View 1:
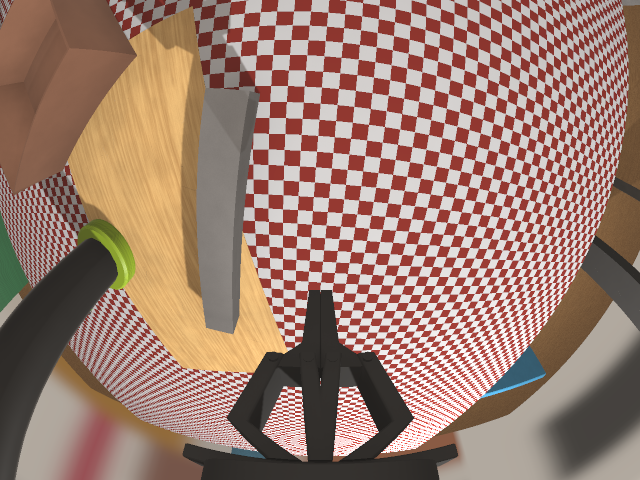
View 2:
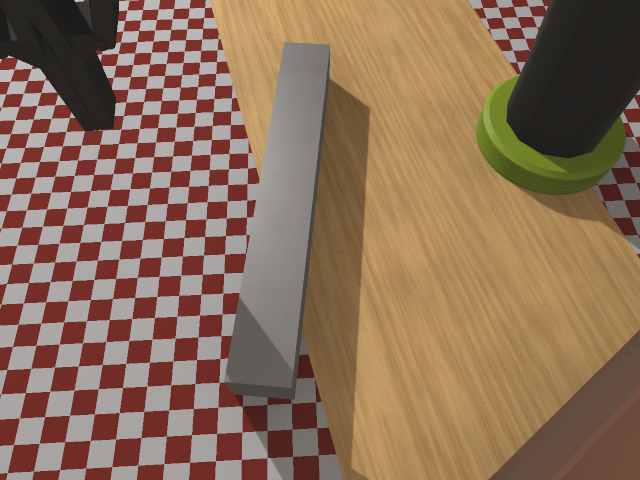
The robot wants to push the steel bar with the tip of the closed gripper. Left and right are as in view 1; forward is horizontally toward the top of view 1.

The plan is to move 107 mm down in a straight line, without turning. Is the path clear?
No.
